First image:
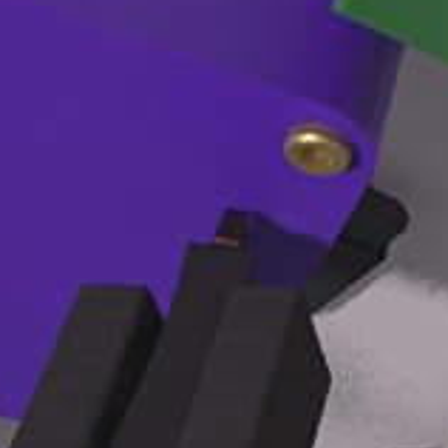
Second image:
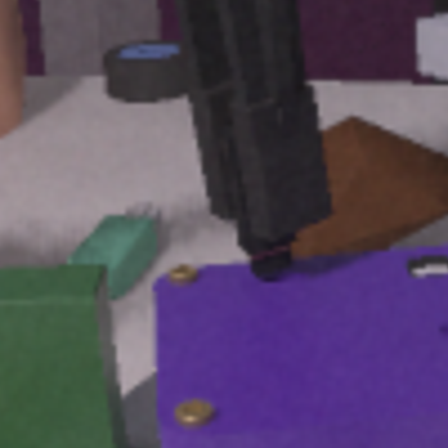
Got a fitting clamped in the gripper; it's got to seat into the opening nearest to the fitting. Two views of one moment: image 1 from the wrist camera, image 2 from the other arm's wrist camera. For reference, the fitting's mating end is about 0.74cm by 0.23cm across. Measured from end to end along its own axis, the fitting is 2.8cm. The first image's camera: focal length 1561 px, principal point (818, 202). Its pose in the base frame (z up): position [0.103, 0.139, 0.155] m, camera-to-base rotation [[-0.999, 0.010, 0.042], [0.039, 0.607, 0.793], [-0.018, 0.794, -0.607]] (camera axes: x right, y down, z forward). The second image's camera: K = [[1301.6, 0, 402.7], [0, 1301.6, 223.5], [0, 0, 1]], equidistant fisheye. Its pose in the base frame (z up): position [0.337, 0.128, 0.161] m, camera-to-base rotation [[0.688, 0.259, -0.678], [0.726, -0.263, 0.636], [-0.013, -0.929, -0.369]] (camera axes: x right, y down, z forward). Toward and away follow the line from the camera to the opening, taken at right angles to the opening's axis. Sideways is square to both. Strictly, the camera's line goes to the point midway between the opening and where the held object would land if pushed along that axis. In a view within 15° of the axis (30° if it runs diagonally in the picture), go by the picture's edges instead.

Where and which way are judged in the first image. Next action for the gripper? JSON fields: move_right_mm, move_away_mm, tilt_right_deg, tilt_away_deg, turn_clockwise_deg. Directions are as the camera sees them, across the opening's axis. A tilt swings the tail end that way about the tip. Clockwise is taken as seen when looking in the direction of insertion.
{"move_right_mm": -0.5, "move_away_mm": 2.1, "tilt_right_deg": 2, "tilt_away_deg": 7, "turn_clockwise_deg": 14}
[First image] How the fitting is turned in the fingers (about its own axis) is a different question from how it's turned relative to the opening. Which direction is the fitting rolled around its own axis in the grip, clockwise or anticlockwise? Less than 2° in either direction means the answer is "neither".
clockwise
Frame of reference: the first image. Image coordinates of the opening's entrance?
(231, 233)
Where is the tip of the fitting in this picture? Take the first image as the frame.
(235, 237)
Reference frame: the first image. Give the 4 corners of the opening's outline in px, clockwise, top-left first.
(226, 207), (256, 216), (235, 257), (206, 248)
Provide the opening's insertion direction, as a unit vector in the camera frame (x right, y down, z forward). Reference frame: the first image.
[0.02, -0.79, 0.61]
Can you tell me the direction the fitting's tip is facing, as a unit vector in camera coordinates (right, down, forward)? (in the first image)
[0.00, -0.72, 0.70]
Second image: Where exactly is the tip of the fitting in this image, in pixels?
(272, 269)
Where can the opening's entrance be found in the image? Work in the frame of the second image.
(284, 278)
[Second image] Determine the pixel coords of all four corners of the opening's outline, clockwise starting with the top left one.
(261, 277), (305, 273), (307, 279), (263, 283)
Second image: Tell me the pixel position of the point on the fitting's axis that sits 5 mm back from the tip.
(267, 244)
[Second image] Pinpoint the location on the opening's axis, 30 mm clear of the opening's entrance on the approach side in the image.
(276, 118)
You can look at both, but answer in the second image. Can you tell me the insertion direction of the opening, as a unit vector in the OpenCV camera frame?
[0.01, 0.93, 0.37]
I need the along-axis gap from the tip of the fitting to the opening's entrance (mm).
1.7
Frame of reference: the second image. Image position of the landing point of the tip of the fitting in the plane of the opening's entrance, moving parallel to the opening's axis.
(272, 278)
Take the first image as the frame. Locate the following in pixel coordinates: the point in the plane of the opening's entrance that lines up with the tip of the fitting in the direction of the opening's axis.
(240, 223)
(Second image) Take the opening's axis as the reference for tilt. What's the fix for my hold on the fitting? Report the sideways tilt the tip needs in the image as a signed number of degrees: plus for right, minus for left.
-6°
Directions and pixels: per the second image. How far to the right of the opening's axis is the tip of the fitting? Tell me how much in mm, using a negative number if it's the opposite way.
-2.1
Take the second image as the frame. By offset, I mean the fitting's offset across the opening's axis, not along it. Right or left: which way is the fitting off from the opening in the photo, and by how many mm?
Left, 2.1 mm
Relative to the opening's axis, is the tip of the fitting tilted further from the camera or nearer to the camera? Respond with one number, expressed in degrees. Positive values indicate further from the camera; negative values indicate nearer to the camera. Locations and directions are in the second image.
3
